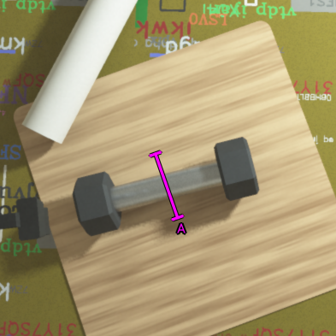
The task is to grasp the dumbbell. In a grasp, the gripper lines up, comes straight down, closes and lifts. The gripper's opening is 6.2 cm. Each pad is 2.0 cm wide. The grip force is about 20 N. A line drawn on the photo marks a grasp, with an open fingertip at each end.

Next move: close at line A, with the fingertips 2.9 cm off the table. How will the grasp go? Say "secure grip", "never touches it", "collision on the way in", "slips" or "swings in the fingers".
slips
